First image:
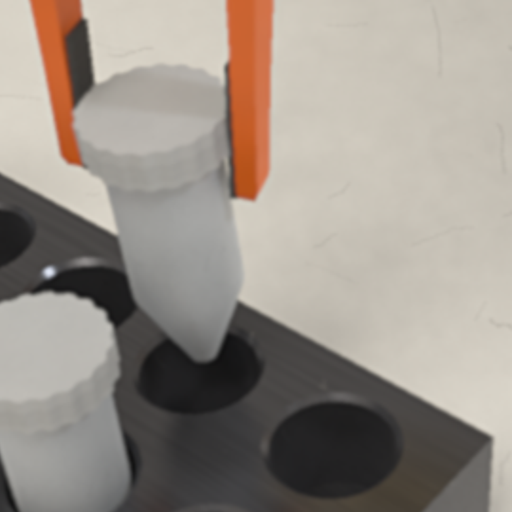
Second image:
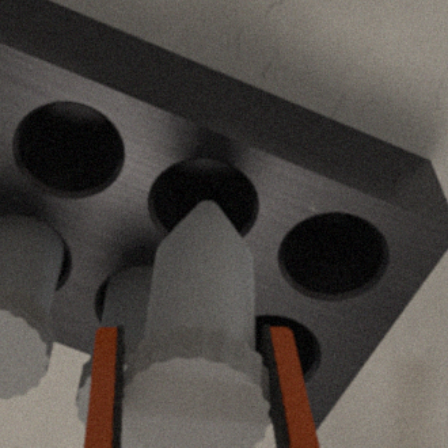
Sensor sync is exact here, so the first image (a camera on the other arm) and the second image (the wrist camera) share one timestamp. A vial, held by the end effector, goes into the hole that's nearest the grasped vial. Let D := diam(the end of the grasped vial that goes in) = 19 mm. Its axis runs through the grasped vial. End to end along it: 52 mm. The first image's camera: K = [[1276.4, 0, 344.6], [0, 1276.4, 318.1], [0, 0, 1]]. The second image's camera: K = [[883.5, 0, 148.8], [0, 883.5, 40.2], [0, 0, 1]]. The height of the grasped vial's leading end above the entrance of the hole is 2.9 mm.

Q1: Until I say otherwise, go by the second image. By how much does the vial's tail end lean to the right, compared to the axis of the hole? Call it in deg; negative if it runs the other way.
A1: -2
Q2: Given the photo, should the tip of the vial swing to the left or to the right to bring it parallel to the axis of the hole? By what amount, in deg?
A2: 2 deg left
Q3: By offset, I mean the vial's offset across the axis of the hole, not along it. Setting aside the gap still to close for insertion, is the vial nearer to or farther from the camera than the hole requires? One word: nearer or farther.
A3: nearer
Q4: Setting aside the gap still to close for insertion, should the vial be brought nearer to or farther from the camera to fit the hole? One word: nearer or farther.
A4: farther
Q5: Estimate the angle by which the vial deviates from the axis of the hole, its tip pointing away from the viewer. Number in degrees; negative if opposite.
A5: -2
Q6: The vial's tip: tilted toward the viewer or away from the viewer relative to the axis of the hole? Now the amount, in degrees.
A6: 2 deg toward
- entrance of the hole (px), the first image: (198, 366)
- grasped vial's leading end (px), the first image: (203, 351)
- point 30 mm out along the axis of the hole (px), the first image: (177, 235)
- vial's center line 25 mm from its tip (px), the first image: (180, 245)
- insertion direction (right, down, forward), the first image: [0.04, 0.73, 0.68]
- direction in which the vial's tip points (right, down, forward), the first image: [0.07, 0.72, 0.69]
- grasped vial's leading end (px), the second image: (207, 210)
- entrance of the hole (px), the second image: (203, 205)
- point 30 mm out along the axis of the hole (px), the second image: (200, 301)
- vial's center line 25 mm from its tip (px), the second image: (202, 293)
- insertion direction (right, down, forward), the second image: [0.07, -0.41, 0.91]
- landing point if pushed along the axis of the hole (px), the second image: (207, 202)
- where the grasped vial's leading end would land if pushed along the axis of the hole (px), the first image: (205, 363)
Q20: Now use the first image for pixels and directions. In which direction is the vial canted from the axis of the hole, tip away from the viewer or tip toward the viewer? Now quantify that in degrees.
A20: 1 deg away
